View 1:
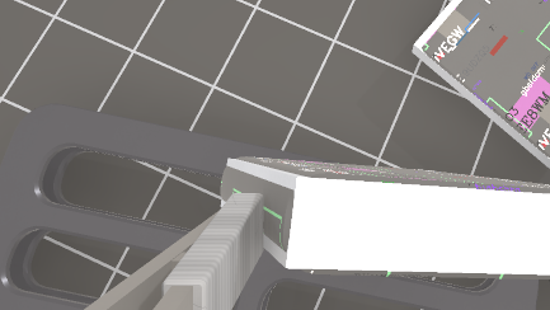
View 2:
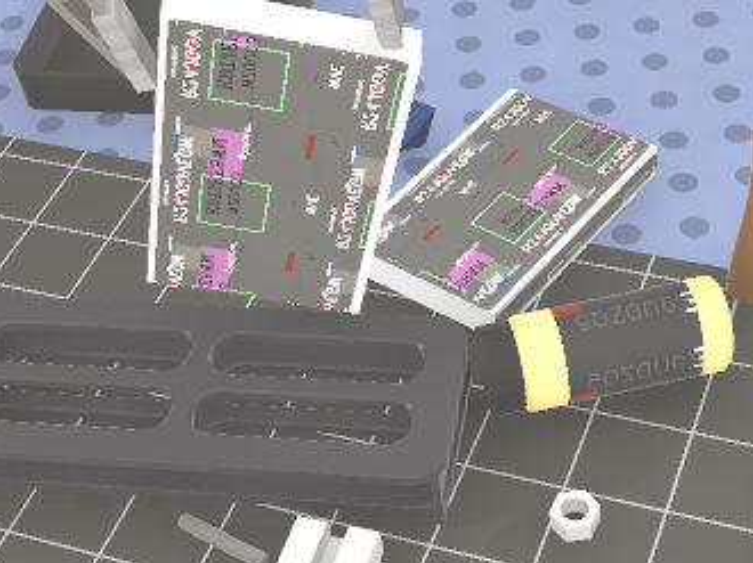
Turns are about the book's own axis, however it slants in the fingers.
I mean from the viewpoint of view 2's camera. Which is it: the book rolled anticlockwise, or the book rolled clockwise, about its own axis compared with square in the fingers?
Clockwise
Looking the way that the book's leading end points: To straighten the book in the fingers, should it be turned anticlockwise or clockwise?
Anticlockwise
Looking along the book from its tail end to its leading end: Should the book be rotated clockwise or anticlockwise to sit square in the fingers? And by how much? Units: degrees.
5 degrees anticlockwise
